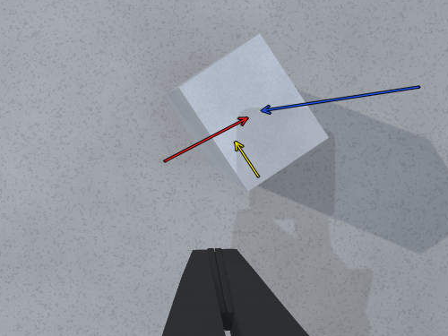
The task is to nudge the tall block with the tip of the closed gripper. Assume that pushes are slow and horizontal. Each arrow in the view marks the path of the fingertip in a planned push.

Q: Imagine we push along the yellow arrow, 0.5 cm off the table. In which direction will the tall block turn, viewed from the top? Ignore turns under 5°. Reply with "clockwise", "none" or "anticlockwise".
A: none
